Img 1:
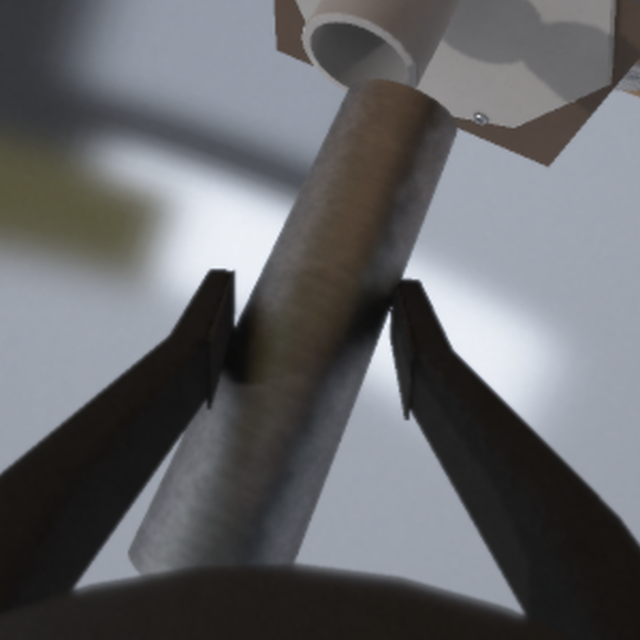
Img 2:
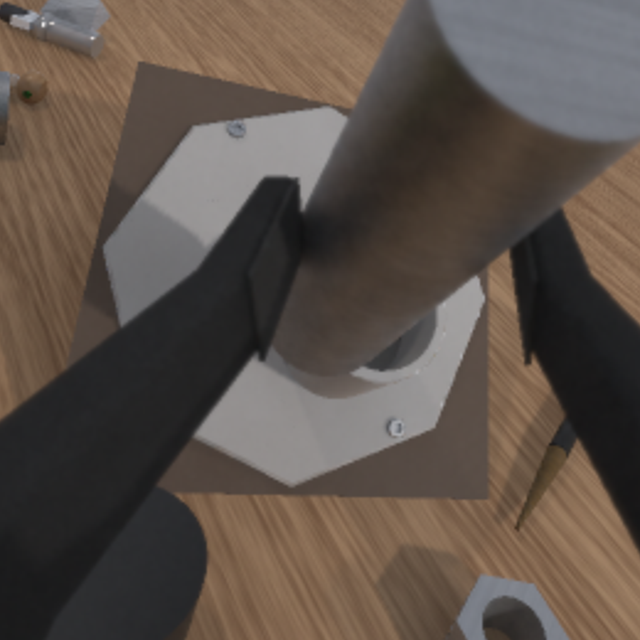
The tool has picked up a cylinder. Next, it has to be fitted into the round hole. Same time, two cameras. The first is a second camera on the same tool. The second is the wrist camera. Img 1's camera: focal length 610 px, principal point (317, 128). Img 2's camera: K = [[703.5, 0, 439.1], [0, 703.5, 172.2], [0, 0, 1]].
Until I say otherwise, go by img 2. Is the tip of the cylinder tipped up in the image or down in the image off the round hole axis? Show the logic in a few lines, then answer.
Tip at (328, 309)
50 mm back along its center line: (393, 227)
If it were straight, that would be at (406, 249)
The difference has a component of 20.5 px up in the image
At about 5.6 px/mm, that's 20.5 / 5.6 = 3.7 mm
Its rear end leans asin(3.7 / 50) = 4° that way, so its tip points down in the image
Final answer: down
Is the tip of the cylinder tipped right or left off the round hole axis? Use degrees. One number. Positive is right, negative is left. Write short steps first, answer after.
Tip at (328, 309)
50 mm back along its center line: (393, 227)
If it were straight, that would be at (406, 249)
The difference has a component of 13.7 px left
At about 5.55 px/mm, that's 13.7 / 5.55 = 2.5 mm
Its rear end leans asin(2.5 / 50) = 3° that way, so its tip points right
Final answer: 3
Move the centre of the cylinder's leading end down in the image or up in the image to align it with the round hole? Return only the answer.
up
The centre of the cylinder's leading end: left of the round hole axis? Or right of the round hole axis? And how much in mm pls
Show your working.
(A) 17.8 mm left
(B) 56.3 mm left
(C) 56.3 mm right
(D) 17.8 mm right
Tip at (328, 309), round hole at (383, 310)
Gap along the axis ≈ 13.0 mm
Pushed straight in, it lands at (313, 320)
Its miss has a component of 68.8 px left
Scale that way ≈ 3.86 px/mm
Offset = 68.8 / 3.86 = 17.8 mm
Final answer: A
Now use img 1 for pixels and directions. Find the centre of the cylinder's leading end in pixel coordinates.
(400, 114)
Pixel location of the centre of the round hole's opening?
(358, 61)
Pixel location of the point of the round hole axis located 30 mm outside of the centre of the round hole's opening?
(309, 146)
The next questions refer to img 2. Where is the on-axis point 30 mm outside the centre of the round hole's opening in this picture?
(428, 282)
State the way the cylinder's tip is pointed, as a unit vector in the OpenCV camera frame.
[-0.35, 0.44, 0.82]
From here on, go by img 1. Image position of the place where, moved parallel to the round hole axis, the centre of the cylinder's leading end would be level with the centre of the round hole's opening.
(419, 76)
